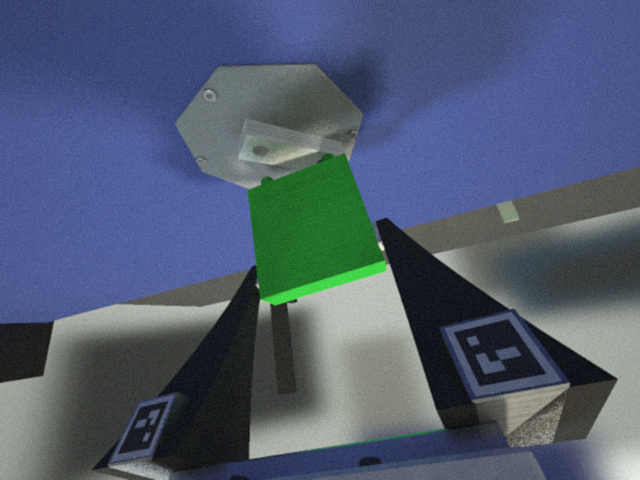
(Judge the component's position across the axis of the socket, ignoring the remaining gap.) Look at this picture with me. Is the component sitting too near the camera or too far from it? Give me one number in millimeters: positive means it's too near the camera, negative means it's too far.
-7.5 mm

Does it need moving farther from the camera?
No.

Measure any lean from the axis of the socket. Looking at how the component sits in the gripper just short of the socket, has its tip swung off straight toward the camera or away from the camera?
Its tip has swung 7° away from the camera.

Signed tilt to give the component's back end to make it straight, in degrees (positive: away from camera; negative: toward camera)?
+7°

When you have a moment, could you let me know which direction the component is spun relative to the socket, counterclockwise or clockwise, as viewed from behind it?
Counterclockwise

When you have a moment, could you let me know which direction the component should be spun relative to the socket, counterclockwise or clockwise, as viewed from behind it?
Clockwise

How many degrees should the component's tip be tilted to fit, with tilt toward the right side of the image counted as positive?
4°

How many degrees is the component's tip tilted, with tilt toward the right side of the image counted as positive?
-4°

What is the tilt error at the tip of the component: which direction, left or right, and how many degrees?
Left, 4°

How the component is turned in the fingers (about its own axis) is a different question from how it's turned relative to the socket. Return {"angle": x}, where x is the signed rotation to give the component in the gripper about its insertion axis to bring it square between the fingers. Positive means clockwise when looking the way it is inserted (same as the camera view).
{"angle": -6}
